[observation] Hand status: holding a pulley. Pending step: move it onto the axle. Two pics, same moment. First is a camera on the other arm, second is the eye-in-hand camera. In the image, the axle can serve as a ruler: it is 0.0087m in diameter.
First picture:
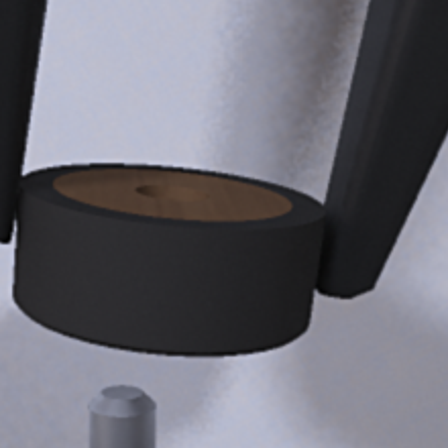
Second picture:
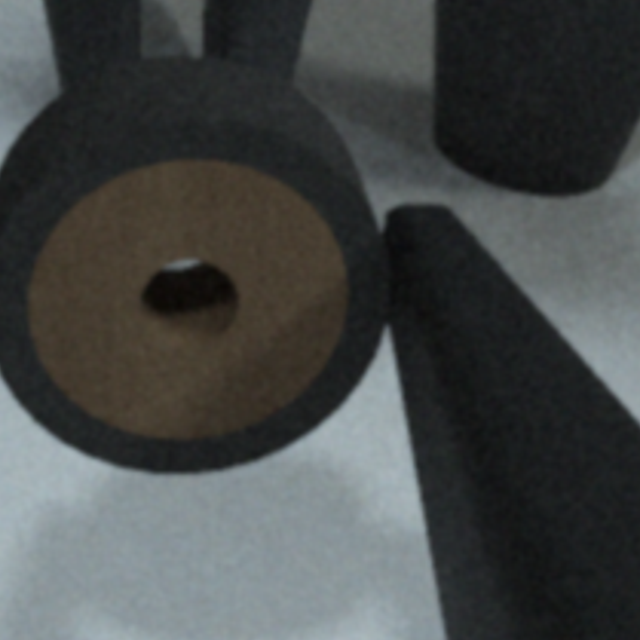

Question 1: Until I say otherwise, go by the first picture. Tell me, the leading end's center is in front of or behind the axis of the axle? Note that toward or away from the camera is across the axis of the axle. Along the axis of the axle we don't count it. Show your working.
The first picture: leading end at (160, 310), axle at (122, 392)
The second picture: leading end at (175, 227), axle at (203, 182)
Let g be the gap along the axis, d the offset away from the first picture's camera, and s the offset to the right in the first picture
s ≈ 4.8 mm
In the first picture it looks 10.1 mm out along the axis: 0.94 g + 0.34 d - 0.01 s = 10.1
In the second picture it looks 3.0 mm out along the axis: 0.48 g + 0.81 d - 0.33 s = 3.0
Solving: g = 11.1 mm, d = -0.9 mm
Answer: In front
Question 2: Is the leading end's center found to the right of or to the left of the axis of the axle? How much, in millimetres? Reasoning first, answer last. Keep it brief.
Leading end at (160, 310), axle at (122, 392)
Gap along the axis ≈ 11.2 mm
Pushed straight on, it lands at (159, 395)
Its miss has a component of 37.5 px to the right
Scale that way ≈ 7.87 px/mm
Offset = 37.5 / 7.87 = 4.8 mm
Answer: 4.8 mm right
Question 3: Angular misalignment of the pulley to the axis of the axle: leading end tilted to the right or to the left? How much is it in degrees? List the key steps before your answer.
Leading end at (160, 310)
10 mm back along its center line: (168, 231)
If it were straight, that would be at (161, 231)
The difference has a component of 7.1 px to the right
At about 8.27 px/mm, that's 7.1 / 8.27 = 0.9 mm
Its back end leans asin(0.9 / 10) = 5° that way, so its leading end points to the left
Answer: 5° left
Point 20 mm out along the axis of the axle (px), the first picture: (122, 238)
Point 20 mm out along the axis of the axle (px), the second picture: (241, 278)
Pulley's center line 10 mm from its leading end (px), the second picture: (184, 278)
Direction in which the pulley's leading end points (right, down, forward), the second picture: [-0.09, -0.40, 0.91]
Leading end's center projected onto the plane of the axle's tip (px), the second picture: (157, 176)
